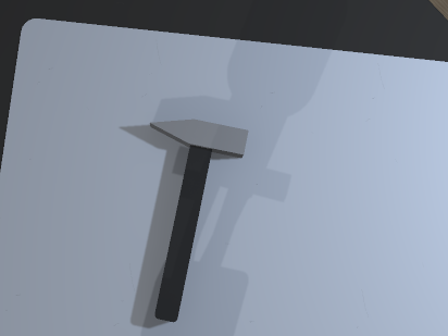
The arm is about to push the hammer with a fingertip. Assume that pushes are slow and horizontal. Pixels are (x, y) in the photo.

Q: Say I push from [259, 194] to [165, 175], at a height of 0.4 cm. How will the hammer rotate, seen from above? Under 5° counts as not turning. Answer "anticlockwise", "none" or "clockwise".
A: clockwise
